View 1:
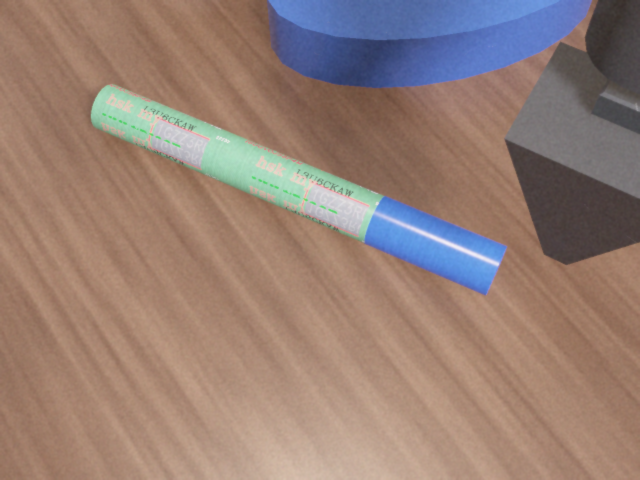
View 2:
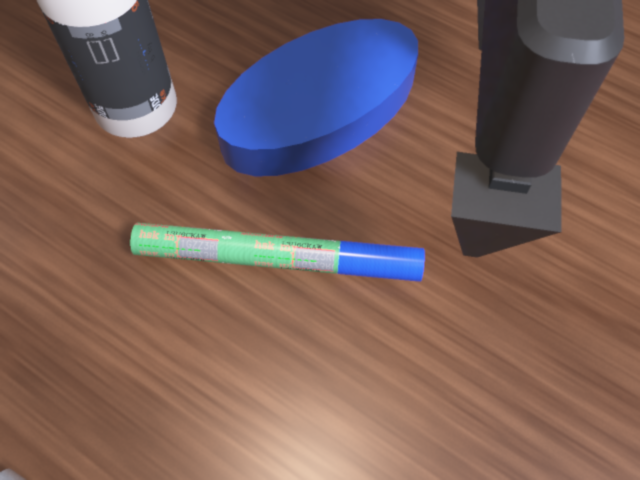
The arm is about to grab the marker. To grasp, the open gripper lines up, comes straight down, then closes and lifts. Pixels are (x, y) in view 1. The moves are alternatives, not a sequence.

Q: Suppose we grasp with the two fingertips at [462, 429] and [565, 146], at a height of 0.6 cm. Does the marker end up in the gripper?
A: No

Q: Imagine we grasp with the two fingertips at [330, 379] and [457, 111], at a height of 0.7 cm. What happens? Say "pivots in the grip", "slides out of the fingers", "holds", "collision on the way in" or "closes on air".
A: holds

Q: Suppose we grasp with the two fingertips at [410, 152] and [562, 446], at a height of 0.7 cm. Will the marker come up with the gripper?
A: No.

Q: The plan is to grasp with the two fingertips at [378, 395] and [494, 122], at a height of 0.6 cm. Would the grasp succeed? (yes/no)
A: yes

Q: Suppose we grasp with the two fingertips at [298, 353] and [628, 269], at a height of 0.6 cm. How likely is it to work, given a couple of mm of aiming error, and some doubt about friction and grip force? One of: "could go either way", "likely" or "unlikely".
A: unlikely
